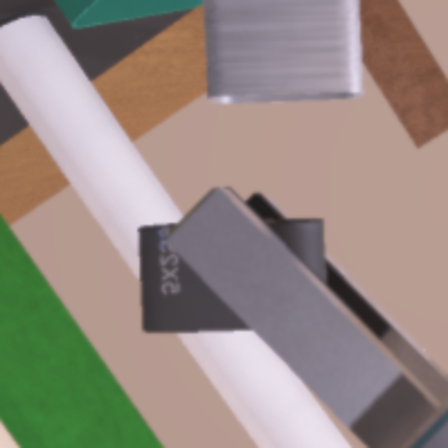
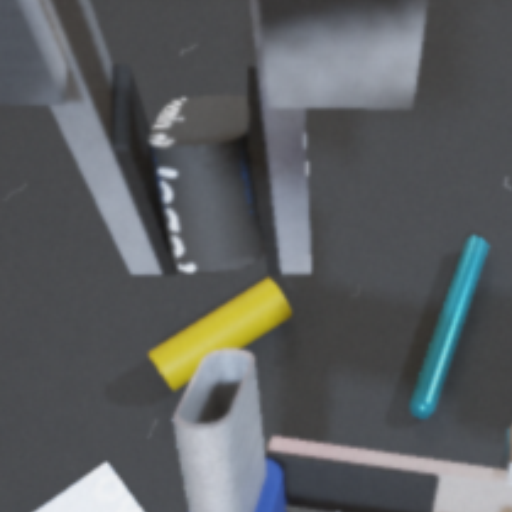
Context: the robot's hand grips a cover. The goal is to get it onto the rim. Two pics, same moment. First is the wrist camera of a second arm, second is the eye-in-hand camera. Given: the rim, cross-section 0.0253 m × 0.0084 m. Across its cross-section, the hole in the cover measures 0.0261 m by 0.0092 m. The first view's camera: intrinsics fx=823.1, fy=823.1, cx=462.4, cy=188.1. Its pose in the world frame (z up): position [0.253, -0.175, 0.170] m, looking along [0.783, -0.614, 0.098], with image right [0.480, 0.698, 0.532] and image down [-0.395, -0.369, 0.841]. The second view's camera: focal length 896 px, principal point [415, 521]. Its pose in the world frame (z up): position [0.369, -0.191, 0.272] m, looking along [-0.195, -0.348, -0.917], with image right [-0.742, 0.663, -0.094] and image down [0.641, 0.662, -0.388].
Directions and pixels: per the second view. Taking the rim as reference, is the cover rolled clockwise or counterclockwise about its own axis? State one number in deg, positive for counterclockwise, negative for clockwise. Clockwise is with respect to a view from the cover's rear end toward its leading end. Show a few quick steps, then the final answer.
Across its leading end, its midline runs from [181, 240] to [266, 233]
Matched to the rim, that would run from [182, 237] to [265, 235]
So it's rolled about 9° counterclockwise
=> 9
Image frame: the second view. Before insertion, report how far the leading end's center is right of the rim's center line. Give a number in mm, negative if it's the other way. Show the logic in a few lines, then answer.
Leading end at [223, 236], rim at [216, 386]
Gap along the axis ≈ 20.1 mm
Pushed straight on, it lands at [238, 358]
Its miss has a component of 25.5 px right
Scale that way ≈ 6.41 px/mm
Offset = 25.5 / 6.41 = 4.0 mm
=> 4.0
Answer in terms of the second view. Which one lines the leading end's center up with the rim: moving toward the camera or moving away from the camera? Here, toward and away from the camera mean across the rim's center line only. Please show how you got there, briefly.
The second view: leading end at [223, 236], rim at [216, 386]
The first view: leading end at [231, 222], rim at [286, 97]
Let g be the gap along the axis, d the offset away from the second view's camera, and s the offset to the right in the second view
s ≈ 4.0 mm
In the second view it looks 21.8 mm out along the axis: 0.88 g + 0.48 d - 0.01 s = 21.8
In the first view it looks -9.5 mm across the axis (right is positive): -0.93 d - 0.36 s = -9.5
Solving: g = 20.1 mm, d = 8.7 mm
=> toward
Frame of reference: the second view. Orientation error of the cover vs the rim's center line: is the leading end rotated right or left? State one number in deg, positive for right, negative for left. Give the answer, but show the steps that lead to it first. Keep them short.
Leading end at [223, 236]
10 mm back along its center line: [212, 167]
If it were straight, that would be at [215, 167]
The difference has a component of 3.7 px left
At about 7.14 px/mm, that's 3.7 / 7.14 = 0.5 mm
Its rear end leans asin(0.5 / 10) = 3° that way, so its leading end points right
=> 3
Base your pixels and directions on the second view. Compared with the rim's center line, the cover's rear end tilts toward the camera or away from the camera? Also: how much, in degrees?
away, 1°
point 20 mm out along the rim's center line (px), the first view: [292, 218]
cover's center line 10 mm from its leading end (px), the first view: [234, 283]
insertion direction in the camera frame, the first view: [-0.06, -1.00, 0.04]
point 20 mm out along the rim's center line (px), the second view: [198, 260]
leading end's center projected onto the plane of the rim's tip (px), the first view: [226, 98]
